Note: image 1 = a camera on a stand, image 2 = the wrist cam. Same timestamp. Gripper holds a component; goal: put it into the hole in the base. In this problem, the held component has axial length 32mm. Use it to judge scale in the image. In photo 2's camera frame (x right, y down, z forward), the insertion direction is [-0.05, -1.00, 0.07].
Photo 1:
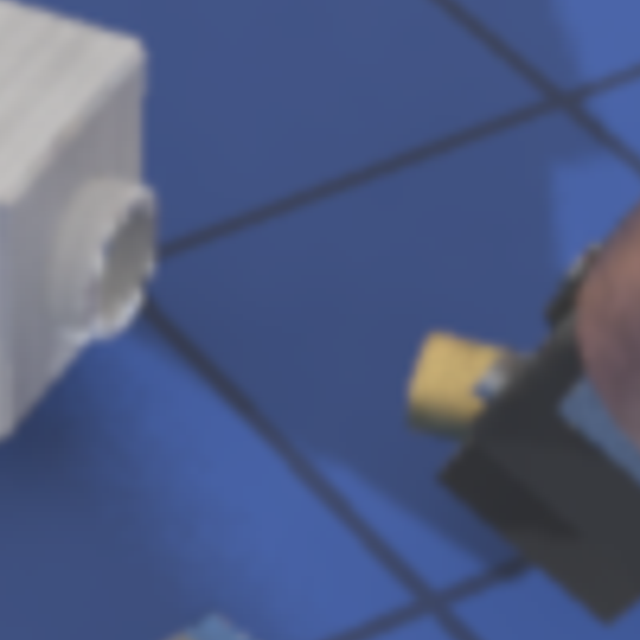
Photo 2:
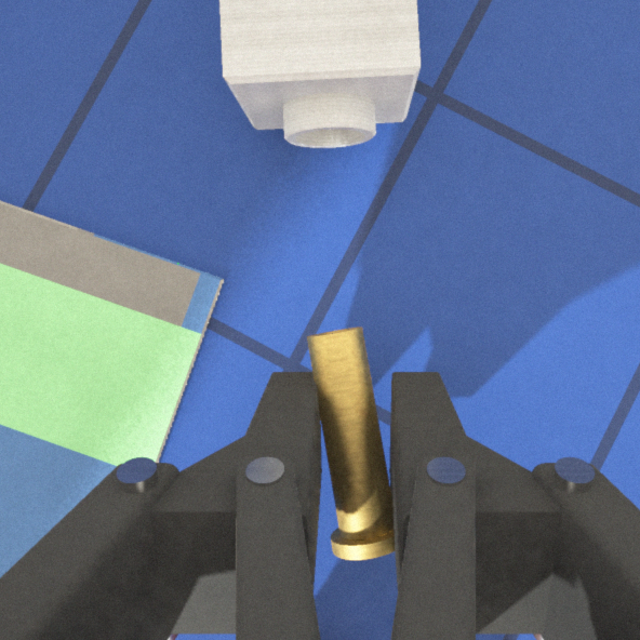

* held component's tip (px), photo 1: [422, 381]
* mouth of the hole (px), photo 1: [126, 266]
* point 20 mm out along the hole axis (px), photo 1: [325, 333]
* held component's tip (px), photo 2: [334, 331]
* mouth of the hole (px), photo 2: [330, 138]
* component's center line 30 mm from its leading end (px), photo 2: [368, 529]
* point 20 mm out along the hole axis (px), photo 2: [337, 266]
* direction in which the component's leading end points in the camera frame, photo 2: [-0.17, -0.98, 0.06]
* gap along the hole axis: 0.0299 m
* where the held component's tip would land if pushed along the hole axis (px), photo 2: [324, 139]
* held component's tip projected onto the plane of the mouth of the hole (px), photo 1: [121, 280]
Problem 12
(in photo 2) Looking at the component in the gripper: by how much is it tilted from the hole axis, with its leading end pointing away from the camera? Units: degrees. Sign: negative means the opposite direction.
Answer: 0
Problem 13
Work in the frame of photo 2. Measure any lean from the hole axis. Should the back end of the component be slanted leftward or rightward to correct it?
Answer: It should be slanted leftward.
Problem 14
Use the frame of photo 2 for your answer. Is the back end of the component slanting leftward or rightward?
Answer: It slants rightward.
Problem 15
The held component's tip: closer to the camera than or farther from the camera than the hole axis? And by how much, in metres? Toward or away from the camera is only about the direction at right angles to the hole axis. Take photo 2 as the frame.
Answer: farther, 0.0010 m
